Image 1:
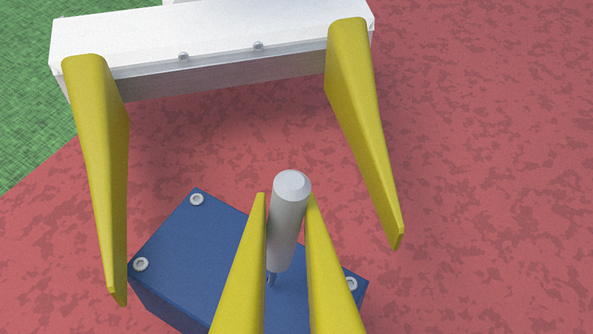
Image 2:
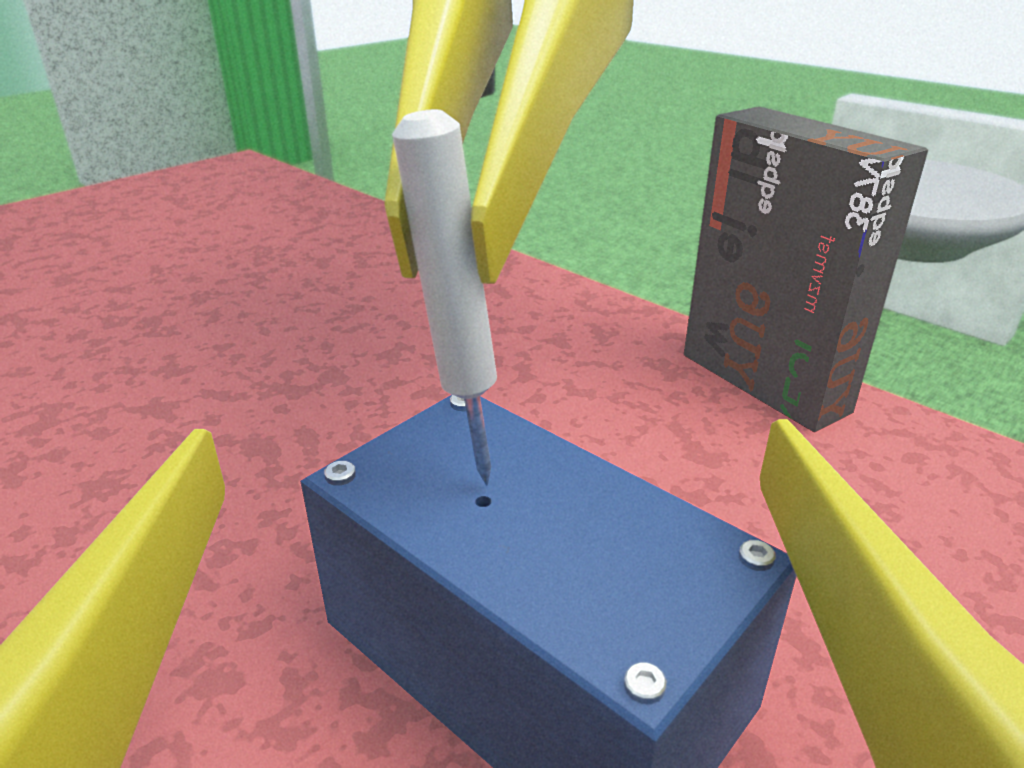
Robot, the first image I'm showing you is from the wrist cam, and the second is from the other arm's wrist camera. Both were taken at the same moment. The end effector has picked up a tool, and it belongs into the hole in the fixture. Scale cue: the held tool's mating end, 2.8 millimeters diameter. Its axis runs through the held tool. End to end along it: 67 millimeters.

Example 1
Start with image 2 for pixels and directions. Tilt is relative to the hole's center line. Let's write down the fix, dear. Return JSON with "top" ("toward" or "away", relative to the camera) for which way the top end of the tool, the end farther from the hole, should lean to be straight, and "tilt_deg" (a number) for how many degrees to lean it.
{"top": "toward", "tilt_deg": 2}
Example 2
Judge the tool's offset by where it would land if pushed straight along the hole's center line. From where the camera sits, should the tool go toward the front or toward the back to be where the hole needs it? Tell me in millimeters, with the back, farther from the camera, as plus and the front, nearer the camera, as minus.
-3.2 mm
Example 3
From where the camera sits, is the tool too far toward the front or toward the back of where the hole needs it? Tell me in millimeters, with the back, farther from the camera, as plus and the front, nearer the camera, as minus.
+3.2 mm
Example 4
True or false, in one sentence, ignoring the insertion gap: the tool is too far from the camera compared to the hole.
True, it is too far from the camera.
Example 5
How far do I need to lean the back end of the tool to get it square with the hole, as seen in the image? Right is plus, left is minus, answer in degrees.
6°
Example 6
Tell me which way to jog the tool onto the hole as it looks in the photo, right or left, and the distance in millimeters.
Left, 0.7 millimeters
